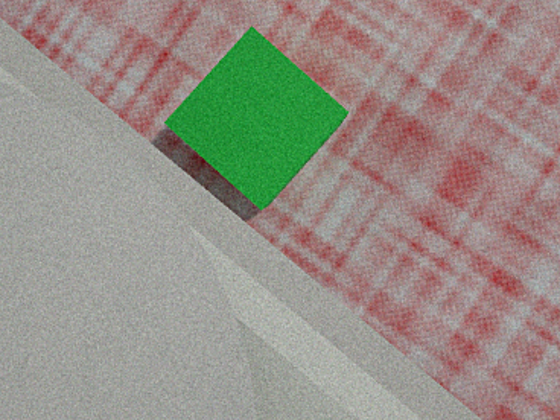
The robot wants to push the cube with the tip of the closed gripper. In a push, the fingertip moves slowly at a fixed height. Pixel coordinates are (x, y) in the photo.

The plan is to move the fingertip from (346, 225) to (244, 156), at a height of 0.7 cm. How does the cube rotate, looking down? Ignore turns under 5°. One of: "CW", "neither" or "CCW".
CW
